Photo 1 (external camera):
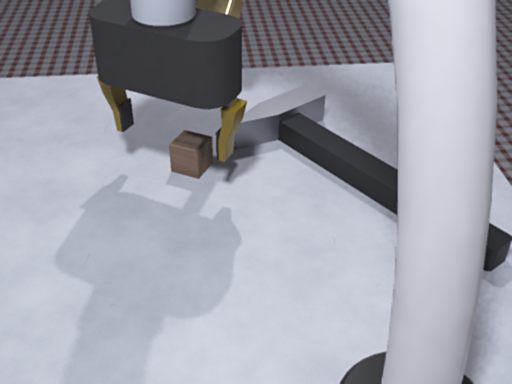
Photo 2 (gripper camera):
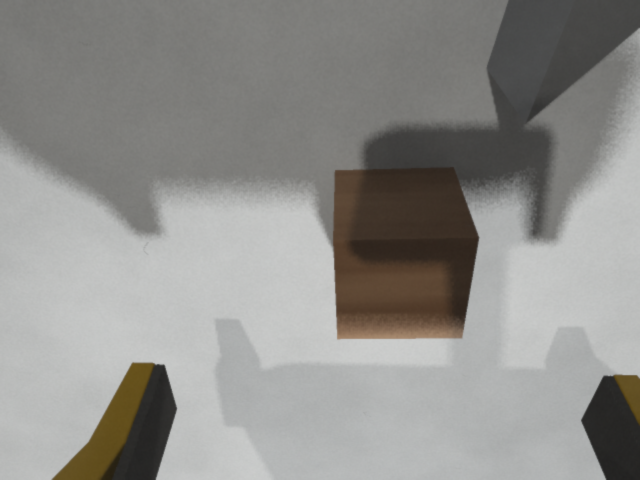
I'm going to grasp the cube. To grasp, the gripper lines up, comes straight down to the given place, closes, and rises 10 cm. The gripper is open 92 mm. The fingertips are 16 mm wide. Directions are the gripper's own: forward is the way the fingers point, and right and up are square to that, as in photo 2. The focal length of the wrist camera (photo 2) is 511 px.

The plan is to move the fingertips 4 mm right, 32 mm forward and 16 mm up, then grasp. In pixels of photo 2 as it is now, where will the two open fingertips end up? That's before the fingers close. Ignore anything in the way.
(210, 243) and (575, 250)

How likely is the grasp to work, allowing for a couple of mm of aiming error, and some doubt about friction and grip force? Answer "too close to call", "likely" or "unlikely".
likely

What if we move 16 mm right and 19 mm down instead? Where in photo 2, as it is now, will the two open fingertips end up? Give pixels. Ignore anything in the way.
(251, 436) and (635, 448)

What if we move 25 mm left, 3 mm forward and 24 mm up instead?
(31, 295) and (491, 304)
